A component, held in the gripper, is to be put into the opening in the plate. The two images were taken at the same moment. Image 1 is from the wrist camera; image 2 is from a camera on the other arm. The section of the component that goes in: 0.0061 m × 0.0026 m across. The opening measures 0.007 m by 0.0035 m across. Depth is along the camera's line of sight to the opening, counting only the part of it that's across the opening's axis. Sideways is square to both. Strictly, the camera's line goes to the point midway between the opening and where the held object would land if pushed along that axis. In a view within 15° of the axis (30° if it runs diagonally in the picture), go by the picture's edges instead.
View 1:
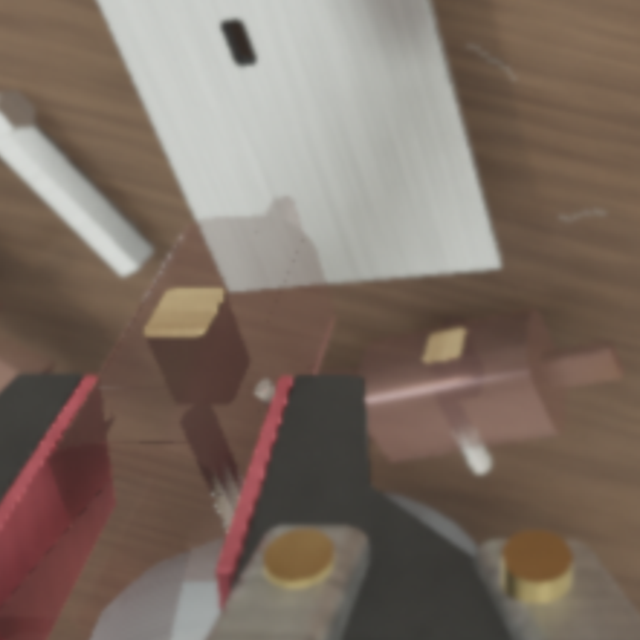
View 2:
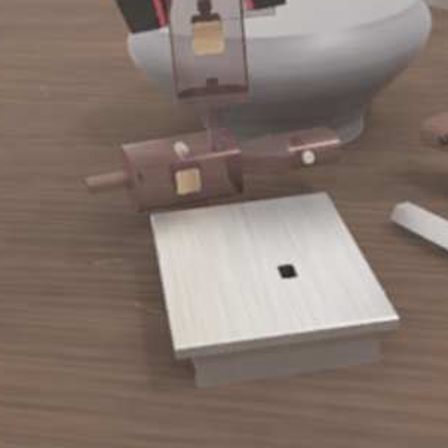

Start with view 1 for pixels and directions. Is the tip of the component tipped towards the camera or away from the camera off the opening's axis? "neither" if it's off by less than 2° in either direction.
neither
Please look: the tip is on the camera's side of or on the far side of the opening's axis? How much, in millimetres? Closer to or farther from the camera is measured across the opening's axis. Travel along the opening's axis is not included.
Far side, 0.4 mm
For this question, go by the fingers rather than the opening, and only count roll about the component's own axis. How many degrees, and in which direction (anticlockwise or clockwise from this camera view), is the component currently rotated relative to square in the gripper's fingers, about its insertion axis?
9°, anticlockwise
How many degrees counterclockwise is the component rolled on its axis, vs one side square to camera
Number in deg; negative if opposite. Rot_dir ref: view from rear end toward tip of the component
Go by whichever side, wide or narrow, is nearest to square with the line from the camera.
33
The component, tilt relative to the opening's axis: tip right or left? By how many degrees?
Left, 1°
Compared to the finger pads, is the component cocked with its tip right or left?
Right
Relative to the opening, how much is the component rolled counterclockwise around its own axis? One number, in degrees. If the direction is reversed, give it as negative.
-5
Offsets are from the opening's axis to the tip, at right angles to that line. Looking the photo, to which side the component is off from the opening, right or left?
Right
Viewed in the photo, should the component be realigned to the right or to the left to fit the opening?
Left
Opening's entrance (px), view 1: (238,42)
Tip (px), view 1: (288,217)
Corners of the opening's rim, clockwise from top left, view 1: (217,21), (242,17), (259,64), (235,67)
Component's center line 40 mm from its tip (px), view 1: (141,536)
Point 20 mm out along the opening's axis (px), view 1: (179,122)
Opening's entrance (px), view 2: (287,271)
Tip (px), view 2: (218,147)
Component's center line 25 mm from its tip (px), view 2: (206,24)
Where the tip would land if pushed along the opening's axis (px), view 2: (228,256)
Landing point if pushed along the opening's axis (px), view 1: (342,106)
